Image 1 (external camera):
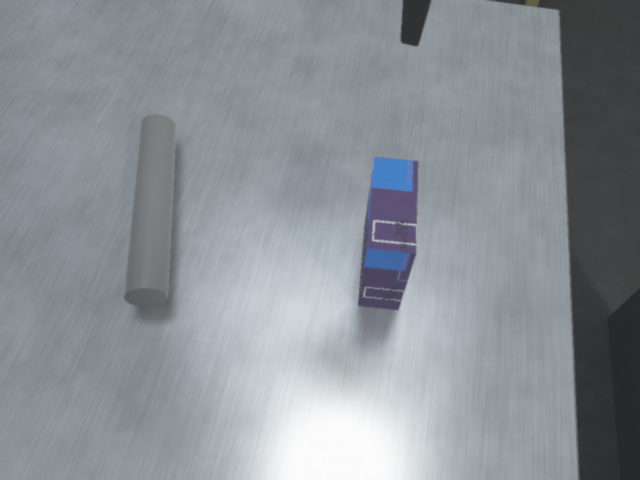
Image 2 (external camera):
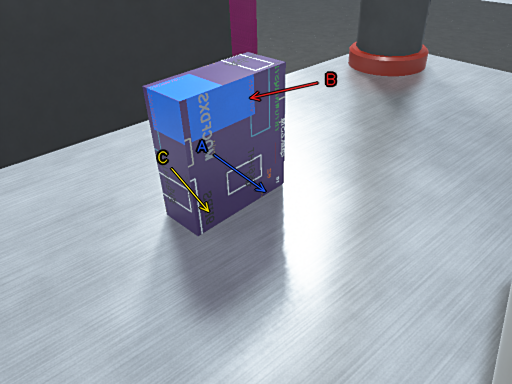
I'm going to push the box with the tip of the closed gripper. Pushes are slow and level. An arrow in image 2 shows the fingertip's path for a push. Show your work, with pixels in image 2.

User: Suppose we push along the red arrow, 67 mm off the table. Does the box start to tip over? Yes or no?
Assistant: Center of mass: (223, 141)
Path: (317, 83) to (251, 97)
The push is 67 mm up, and the edge of the base is 41 mm past the center of mass.
Tipping takes table friction over about 0.6, and most tables have less.
Answer: No
